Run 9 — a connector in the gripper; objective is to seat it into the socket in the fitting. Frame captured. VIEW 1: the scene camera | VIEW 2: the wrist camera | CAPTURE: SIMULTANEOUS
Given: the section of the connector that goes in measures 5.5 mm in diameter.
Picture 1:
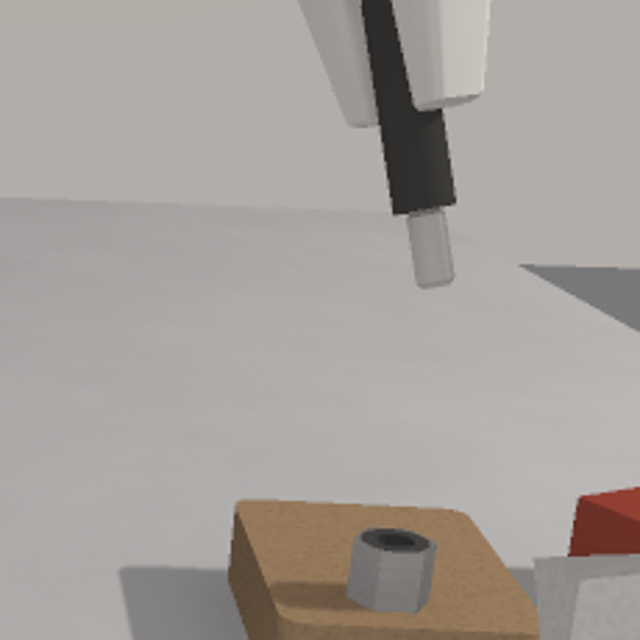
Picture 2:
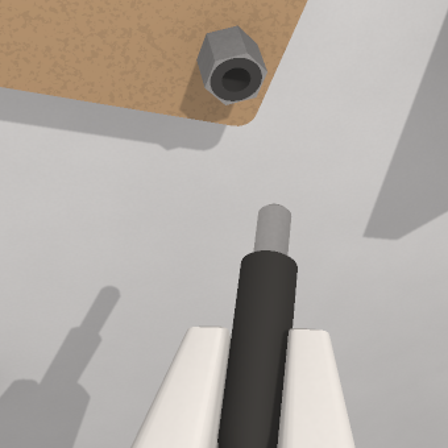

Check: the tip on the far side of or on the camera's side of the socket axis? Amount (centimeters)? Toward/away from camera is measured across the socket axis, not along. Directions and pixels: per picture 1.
Far side, 0.19 cm
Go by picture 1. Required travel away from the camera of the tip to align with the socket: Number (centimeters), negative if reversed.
-0.19
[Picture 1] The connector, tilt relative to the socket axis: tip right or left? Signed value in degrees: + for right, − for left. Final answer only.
+16
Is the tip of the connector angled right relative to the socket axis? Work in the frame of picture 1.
Yes
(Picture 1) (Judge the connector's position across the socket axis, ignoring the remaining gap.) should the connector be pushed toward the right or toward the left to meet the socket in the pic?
toward the left
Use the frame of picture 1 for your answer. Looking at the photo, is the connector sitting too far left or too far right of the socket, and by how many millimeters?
Too far right, 0.9 mm
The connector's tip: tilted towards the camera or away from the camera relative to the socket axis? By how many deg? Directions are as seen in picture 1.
Towards, 10°
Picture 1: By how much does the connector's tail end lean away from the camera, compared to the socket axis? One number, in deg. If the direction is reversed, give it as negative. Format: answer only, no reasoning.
+10
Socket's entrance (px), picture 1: (395, 540)
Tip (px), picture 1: (436, 286)
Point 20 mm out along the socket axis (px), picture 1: (413, 411)
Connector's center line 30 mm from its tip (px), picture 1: (404, 74)
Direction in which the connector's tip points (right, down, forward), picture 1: [0.18, 0.98, 0.13]
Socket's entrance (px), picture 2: (236, 79)
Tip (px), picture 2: (275, 210)
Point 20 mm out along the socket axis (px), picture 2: (258, 146)
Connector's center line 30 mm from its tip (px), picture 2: (257, 376)
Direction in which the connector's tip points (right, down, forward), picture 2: [0.07, -0.82, 0.56]
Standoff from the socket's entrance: 3.80 cm
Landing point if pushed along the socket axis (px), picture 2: (230, 72)
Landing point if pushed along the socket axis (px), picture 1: (401, 537)
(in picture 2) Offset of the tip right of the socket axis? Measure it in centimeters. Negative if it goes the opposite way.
-0.06
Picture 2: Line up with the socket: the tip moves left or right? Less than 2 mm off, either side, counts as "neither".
neither
